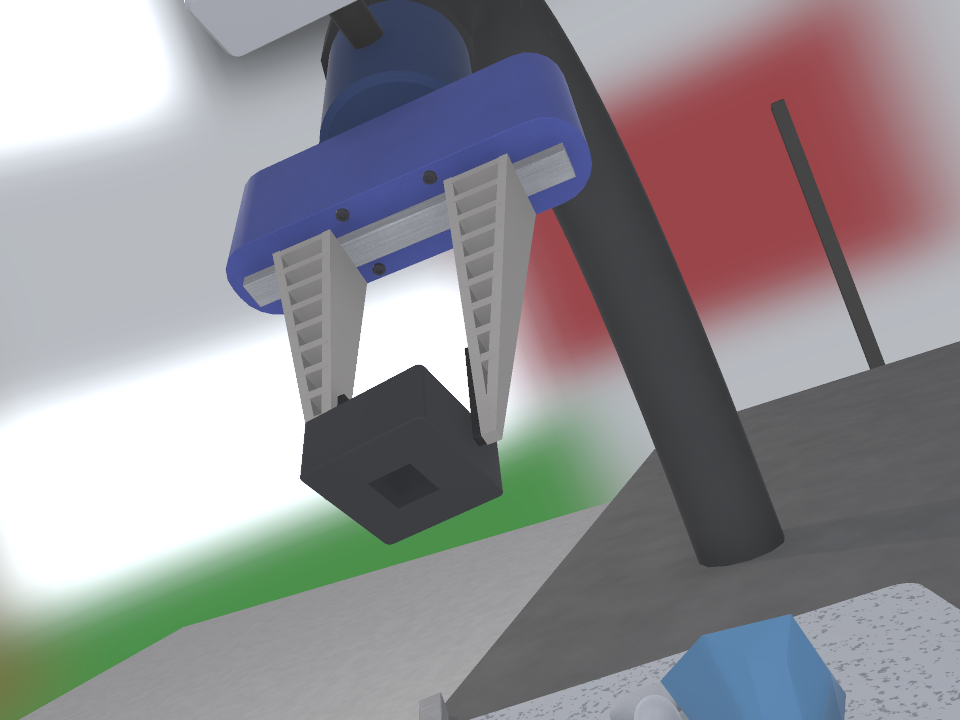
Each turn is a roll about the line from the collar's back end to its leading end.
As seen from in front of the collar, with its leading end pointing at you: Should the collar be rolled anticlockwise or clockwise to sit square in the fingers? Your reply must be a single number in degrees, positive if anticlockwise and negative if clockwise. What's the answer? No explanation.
-9

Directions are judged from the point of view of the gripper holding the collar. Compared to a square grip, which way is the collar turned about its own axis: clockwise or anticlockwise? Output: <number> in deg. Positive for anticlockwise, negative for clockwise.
-9

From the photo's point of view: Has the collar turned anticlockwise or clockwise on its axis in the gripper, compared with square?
anticlockwise

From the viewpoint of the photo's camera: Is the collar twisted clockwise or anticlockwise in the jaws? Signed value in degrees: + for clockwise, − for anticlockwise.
-9
